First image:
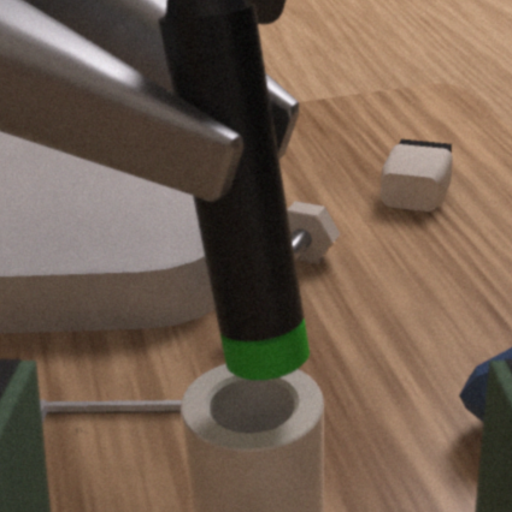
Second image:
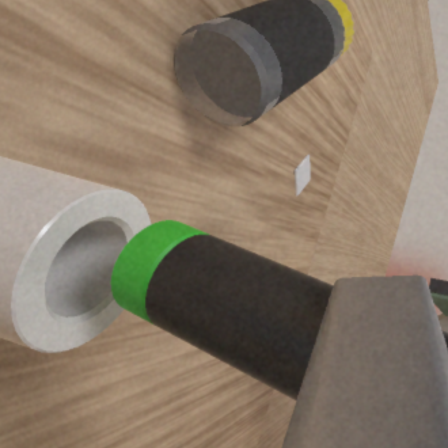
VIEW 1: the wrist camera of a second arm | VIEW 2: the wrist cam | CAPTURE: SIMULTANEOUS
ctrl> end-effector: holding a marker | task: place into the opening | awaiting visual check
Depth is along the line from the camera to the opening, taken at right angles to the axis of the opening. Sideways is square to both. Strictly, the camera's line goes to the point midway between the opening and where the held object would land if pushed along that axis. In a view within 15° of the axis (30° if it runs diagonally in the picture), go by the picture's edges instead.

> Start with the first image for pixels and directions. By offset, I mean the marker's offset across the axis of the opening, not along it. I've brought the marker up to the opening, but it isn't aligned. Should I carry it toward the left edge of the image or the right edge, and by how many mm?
The left edge, 4 mm
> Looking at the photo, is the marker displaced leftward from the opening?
No
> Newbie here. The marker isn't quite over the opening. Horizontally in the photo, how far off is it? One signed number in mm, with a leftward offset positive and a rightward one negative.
-4 mm
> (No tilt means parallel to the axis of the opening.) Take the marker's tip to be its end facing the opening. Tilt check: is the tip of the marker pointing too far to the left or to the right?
right
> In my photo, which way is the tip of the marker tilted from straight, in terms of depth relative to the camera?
Toward the camera
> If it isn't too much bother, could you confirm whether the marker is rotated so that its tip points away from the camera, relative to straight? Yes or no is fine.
No
